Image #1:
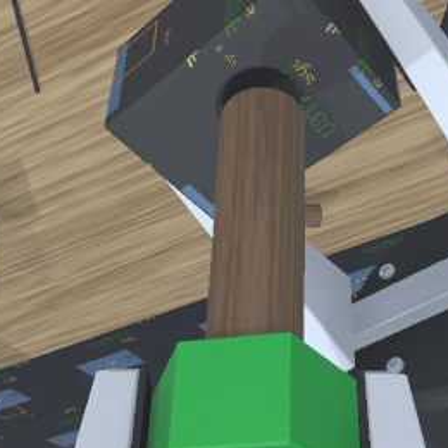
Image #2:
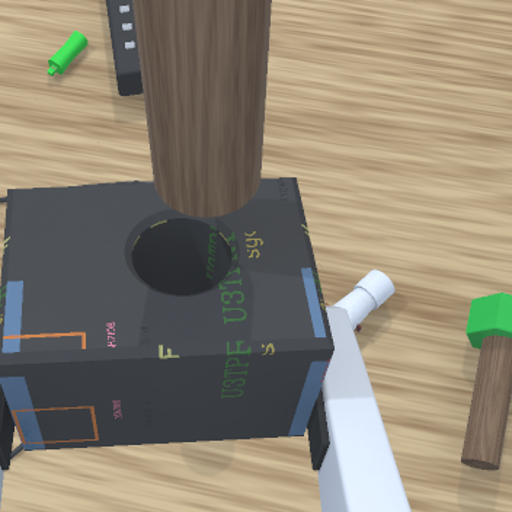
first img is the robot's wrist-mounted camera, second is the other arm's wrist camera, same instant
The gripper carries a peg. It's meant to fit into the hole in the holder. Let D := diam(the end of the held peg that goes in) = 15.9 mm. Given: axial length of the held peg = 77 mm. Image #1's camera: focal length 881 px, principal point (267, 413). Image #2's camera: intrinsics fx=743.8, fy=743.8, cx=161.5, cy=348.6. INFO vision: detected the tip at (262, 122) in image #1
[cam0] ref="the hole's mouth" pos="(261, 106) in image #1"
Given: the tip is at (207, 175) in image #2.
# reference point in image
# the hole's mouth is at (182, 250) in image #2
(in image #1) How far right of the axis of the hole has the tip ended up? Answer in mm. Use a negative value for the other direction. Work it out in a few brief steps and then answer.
Tip at (262, 122), hole at (261, 106)
Gap along the axis ≈ 12.2 mm
Pushed straight in, it lands at (262, 83)
Its miss has a component of 1.6 px right
Scale that way ≈ 5.02 px/mm
Offset = 1.6 / 5.02 = 0.3 mm
So: 0.3

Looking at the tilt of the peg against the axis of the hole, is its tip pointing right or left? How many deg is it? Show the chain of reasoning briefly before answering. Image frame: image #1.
Tip at (262, 122)
50 mm back along its center line: (254, 339)
If it were straight, that would be at (261, 321)
The difference has a component of 7.0 px left
At about 6.34 px/mm, that's 7.0 / 6.34 = 1.1 mm
Its tail end leans asin(1.1 / 50) = 1° that way, so its tip points right
So: 1° right

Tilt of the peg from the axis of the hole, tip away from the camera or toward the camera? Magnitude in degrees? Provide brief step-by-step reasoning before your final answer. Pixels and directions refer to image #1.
Tip at (262, 122)
50 mm back along its center line: (254, 339)
If it were straight, that would be at (261, 321)
The difference has a component of 19.7 px away from the camera
At about 4.18 px/mm, that's 19.7 / 4.18 = 4.7 mm
Its tail end leans asin(4.7 / 50) = 5° that way, so its tip points toward the camera
So: 5° toward

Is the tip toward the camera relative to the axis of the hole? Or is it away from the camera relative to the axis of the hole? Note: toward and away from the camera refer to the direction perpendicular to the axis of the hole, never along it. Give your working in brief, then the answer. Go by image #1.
Image #1: tip at (262, 122), hole at (261, 106)
Image #2: tip at (207, 175), hole at (182, 250)
Let g be the gap along the axis, d the offset away from image #1's camera, and s the offset to the right in image #1
s ≈ 0.3 mm
In image #1 it looks 2.7 mm out along the axis: 0.58 g + 0.82 d = 2.7
In image #2 it looks 11.2 mm out along the axis: 0.65 g - 0.62 d - 0.43 s = 11.2
Solving: g = 12.3 mm, d = -5.4 mm
So: Toward

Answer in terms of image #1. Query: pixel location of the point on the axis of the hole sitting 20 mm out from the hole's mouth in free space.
(260, 171)

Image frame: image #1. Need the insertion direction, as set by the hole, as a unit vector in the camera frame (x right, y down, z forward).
[0.00, -0.81, 0.58]

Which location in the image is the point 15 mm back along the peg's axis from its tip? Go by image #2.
(204, 95)

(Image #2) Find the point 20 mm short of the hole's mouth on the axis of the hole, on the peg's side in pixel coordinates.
(185, 154)

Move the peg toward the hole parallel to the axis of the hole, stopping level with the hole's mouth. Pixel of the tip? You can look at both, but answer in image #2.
(203, 231)
